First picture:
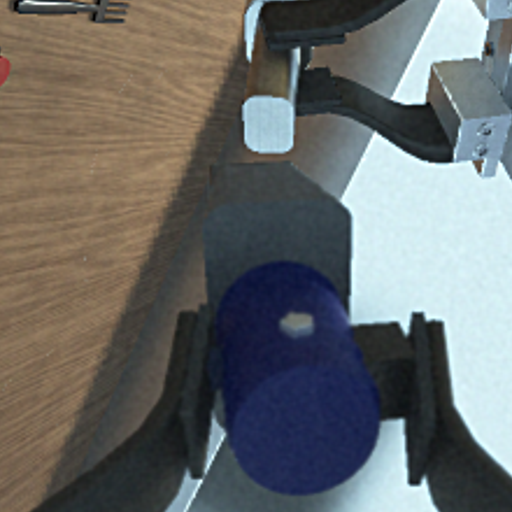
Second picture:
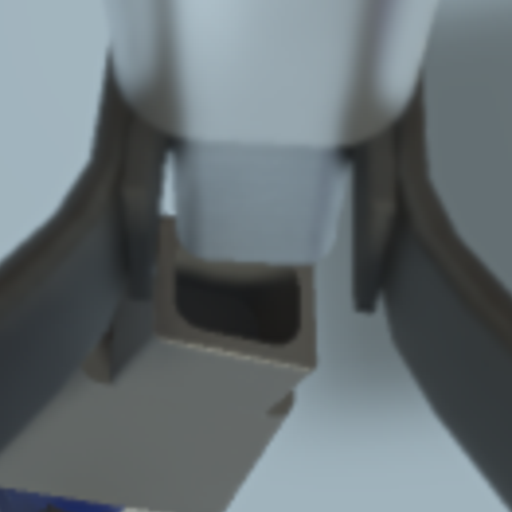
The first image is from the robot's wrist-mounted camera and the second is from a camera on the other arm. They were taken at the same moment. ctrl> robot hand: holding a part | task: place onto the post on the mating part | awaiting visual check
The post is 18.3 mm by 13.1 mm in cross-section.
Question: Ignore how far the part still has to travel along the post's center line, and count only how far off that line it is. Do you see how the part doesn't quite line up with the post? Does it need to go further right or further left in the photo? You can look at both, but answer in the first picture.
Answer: It needs to go further right.
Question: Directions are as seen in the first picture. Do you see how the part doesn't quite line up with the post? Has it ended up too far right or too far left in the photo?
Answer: It's ended up too far left.
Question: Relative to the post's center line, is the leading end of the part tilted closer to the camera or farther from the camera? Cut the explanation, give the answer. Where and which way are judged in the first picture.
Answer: farther
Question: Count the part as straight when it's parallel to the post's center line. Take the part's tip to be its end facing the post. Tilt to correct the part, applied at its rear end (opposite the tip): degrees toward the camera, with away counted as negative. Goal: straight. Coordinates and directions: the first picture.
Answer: -24.5°
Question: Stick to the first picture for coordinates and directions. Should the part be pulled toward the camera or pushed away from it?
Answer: pushed
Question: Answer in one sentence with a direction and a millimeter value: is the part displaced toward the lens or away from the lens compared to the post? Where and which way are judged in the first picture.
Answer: It is displaced 1.9 mm toward the lens.
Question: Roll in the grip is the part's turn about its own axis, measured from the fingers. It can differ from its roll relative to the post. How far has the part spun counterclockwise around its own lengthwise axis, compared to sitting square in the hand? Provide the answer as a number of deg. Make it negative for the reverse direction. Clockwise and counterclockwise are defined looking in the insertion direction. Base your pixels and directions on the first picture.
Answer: +1.6
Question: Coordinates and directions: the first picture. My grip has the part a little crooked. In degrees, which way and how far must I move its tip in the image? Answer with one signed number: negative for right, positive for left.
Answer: -7.6°
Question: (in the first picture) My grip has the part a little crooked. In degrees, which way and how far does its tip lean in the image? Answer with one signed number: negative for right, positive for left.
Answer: 7.6°
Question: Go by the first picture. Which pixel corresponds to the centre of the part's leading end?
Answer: (253, 212)
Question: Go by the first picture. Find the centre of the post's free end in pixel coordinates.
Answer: (268, 125)
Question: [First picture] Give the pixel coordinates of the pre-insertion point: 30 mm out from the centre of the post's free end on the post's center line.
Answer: (259, 204)
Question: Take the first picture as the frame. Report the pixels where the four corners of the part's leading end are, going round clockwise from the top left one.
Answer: (208, 163), (293, 160), (294, 257), (214, 262)
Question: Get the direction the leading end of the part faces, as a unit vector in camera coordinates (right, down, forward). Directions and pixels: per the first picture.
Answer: [-0.17, -0.46, 0.87]
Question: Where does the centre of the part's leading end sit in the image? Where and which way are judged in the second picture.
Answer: (238, 290)
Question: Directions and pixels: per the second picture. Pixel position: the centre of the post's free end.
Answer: (257, 207)
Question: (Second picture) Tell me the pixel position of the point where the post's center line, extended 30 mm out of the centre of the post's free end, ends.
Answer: (252, 288)
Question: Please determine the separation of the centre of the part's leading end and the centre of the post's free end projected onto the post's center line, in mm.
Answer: 34.8 mm
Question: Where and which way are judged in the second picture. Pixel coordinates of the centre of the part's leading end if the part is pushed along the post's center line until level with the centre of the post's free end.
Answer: (240, 197)
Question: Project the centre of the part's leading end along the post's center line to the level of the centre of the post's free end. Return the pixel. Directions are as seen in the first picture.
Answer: (264, 119)
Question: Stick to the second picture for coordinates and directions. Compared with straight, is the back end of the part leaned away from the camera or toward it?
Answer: Toward the camera
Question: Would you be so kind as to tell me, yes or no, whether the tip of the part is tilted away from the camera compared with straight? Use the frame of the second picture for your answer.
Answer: Yes
